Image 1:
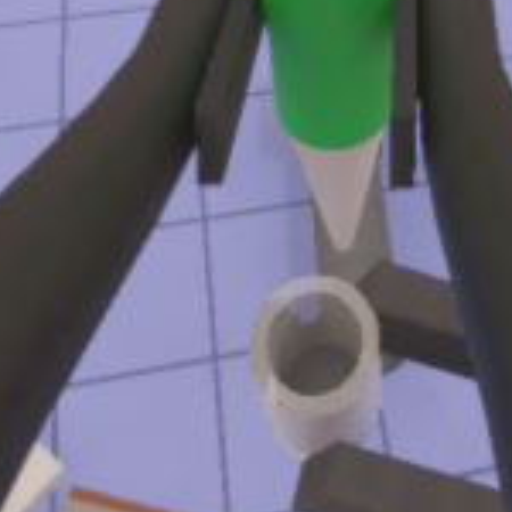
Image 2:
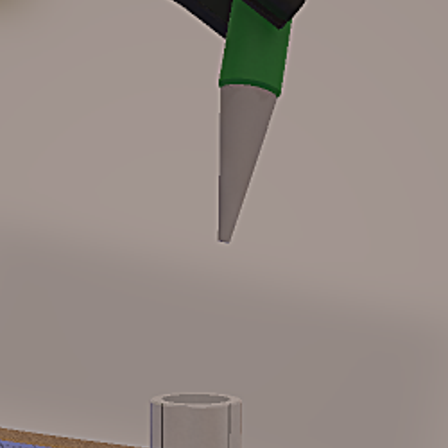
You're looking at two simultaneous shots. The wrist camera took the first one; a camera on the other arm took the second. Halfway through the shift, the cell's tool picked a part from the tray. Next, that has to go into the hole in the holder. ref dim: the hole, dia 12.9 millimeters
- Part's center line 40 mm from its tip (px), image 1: (331, 32)
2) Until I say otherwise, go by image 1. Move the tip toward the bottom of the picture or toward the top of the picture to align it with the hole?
Down
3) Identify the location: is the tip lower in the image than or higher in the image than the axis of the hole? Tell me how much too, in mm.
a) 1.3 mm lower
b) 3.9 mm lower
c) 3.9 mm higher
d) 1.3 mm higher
c
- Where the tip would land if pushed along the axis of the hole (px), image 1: (349, 311)
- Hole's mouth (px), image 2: (196, 398)
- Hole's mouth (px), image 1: (314, 342)
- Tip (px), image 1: (343, 241)
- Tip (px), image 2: (223, 241)
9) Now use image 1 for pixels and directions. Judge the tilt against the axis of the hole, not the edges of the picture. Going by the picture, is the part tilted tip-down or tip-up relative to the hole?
tip-down
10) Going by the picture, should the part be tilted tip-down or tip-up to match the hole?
tip-up
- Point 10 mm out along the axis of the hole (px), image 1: (311, 322)
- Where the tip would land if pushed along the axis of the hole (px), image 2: (222, 401)
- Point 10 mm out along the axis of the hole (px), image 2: (196, 346)
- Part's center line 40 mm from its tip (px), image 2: (257, 39)
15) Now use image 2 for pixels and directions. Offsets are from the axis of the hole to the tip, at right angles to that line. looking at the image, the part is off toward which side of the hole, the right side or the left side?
the right side
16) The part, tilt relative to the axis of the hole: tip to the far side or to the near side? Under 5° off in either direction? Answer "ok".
ok
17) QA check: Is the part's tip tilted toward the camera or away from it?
The tip is tilted 2.9° toward the camera.
